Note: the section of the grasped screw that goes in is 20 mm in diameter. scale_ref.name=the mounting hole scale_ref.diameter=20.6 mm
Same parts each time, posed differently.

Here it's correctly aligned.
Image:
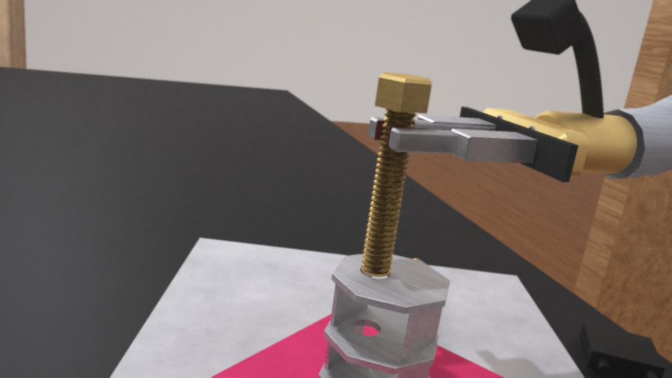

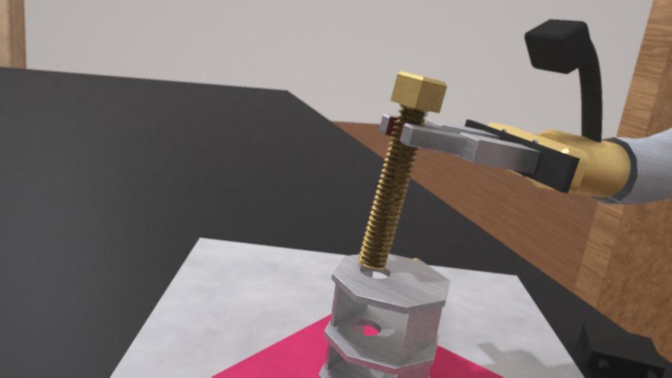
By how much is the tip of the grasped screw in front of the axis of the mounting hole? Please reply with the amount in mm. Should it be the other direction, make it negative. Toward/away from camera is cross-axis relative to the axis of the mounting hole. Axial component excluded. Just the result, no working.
-7
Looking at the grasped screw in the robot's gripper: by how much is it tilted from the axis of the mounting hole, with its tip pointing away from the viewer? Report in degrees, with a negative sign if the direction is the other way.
-4
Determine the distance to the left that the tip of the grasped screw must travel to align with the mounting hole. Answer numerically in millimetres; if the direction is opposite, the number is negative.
-3

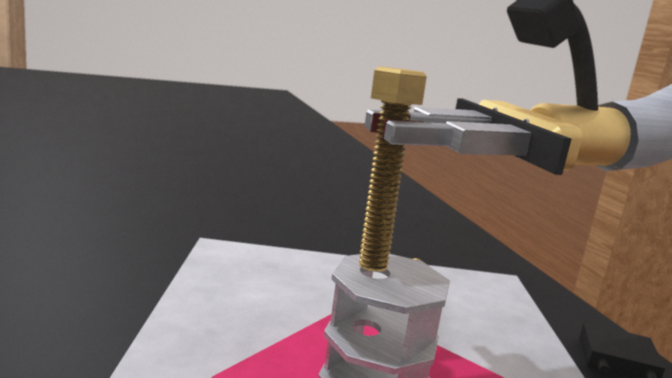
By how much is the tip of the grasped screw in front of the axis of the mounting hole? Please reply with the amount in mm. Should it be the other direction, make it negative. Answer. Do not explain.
1
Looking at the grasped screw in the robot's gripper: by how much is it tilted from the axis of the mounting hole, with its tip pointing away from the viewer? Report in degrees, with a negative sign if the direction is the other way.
-3
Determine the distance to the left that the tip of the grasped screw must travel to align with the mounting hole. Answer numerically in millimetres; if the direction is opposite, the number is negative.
-2

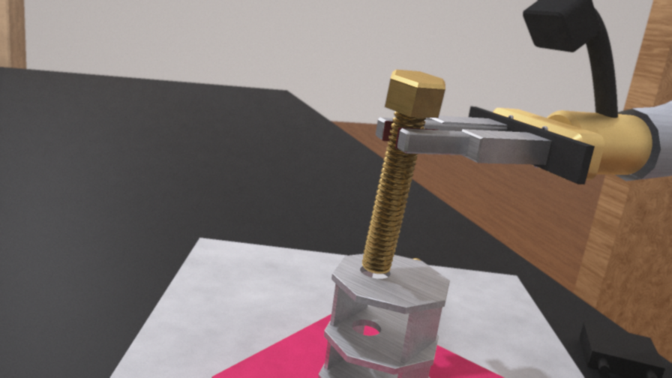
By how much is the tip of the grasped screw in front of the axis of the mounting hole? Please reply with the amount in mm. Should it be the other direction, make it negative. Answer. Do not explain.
0
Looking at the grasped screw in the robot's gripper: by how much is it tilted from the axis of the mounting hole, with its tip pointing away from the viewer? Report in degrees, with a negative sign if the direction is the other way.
7
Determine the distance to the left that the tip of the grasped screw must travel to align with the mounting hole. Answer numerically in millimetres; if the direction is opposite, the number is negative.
0
